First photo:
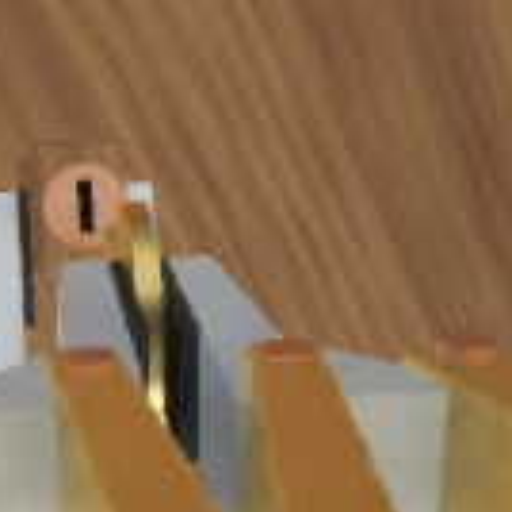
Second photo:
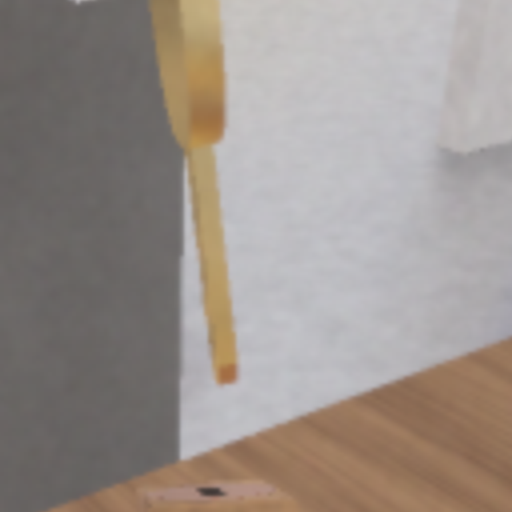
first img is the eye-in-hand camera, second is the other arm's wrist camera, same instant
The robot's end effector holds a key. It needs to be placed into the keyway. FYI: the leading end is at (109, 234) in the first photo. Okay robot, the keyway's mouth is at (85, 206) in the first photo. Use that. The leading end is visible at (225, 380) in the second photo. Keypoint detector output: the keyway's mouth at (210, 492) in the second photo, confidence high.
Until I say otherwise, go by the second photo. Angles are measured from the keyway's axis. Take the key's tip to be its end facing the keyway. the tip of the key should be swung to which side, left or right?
left
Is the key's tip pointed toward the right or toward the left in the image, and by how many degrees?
Toward the right, 5.6°
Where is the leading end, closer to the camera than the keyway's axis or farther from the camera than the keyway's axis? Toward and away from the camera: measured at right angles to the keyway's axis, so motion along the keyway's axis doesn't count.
Closer
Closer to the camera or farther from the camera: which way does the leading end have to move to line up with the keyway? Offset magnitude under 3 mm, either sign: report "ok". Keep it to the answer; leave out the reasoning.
Farther
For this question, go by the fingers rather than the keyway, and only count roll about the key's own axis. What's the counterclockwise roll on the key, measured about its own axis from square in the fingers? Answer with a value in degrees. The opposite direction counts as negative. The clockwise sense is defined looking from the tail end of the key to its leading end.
0.0
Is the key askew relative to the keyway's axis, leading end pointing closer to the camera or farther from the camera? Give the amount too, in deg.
18.5° farther
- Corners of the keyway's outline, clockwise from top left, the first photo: (76, 180), (91, 179), (94, 231), (79, 233)
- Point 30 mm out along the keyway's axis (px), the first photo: (126, 190)
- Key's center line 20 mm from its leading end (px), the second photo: (201, 179)
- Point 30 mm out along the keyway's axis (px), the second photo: (204, 206)
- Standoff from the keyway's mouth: 1.21 cm
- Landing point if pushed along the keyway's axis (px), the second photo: (227, 496)
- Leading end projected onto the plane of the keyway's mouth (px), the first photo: (94, 237)
